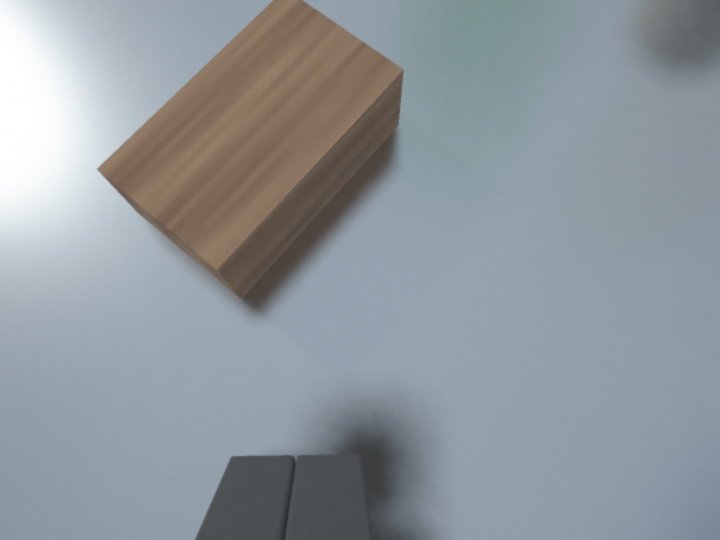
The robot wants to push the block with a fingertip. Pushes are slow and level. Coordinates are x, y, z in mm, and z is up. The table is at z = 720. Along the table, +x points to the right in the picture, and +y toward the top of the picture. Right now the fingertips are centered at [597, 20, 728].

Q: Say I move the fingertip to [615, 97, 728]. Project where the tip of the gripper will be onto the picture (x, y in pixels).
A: [407, 69]

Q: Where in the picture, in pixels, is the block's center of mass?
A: [263, 145]

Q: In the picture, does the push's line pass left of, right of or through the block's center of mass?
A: Right of it

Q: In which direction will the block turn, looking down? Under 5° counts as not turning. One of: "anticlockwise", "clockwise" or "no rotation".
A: anticlockwise
